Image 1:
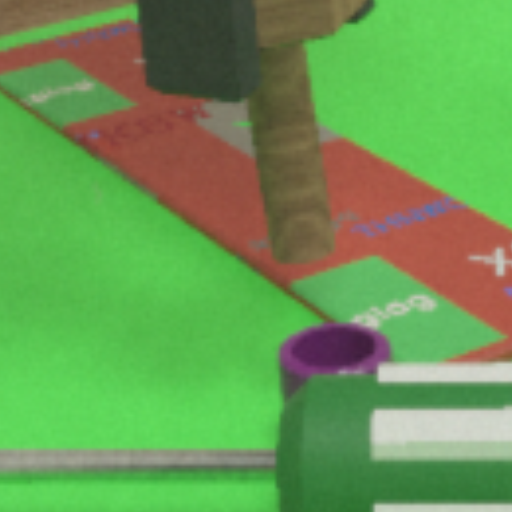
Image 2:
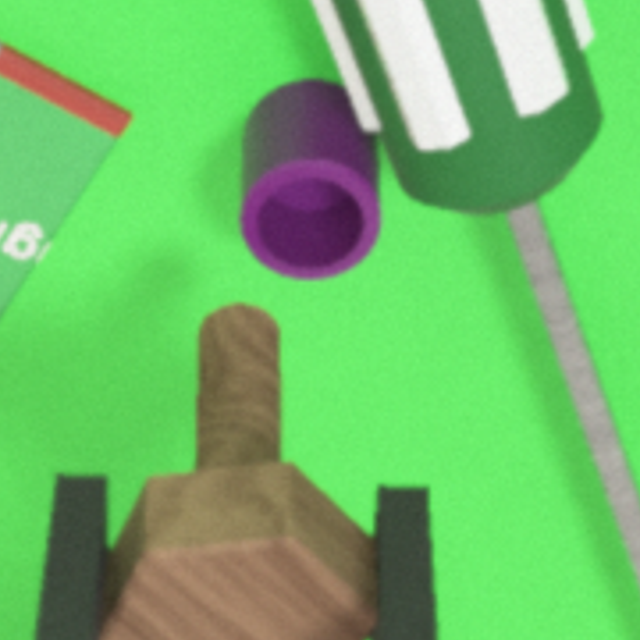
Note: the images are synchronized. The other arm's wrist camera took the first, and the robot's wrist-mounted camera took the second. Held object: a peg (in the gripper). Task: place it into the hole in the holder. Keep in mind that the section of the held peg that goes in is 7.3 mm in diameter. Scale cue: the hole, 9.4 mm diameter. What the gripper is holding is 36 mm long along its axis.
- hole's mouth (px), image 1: (334, 347)
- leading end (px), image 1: (303, 250)
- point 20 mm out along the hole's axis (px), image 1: (321, 179)
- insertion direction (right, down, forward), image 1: [0.07, 0.88, 0.48]
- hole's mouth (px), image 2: (310, 224)
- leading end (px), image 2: (239, 335)
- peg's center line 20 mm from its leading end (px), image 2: (238, 494)
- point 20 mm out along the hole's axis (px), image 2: (311, 358)
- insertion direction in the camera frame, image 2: [0.04, -0.66, 0.75]
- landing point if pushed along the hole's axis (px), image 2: (241, 283)
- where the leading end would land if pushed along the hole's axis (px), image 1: (308, 314)
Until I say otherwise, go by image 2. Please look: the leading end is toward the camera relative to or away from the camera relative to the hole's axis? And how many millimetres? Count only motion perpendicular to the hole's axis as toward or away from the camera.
away, 6 mm
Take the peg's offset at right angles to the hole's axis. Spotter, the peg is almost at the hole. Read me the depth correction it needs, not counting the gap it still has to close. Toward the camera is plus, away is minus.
+6 mm
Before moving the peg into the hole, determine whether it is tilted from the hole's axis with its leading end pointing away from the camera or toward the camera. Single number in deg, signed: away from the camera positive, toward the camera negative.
-4
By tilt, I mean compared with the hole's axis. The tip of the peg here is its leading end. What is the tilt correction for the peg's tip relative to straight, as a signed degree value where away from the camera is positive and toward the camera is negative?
+4°
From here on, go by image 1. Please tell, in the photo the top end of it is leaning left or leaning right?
left
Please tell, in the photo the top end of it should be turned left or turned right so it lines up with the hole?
right
